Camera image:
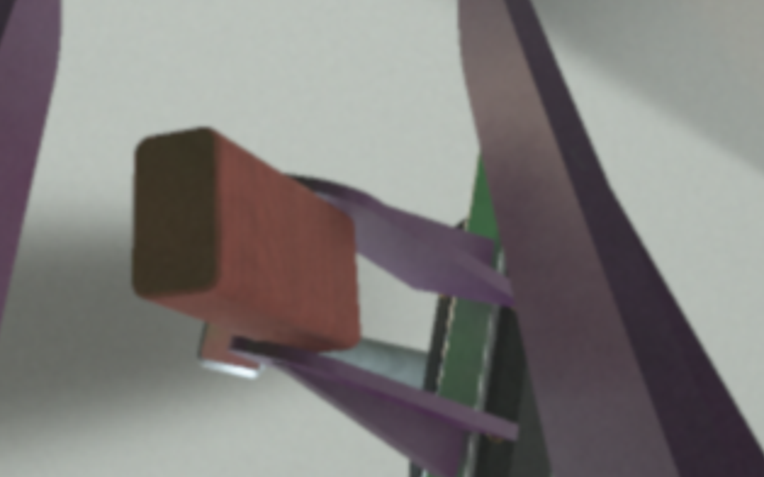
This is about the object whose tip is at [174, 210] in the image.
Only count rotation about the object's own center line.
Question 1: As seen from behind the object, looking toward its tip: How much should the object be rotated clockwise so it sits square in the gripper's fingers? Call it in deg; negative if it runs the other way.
-15.7

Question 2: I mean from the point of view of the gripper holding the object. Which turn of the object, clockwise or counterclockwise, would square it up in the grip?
Counterclockwise

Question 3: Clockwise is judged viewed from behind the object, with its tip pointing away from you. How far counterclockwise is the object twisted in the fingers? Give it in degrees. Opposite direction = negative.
-15.7
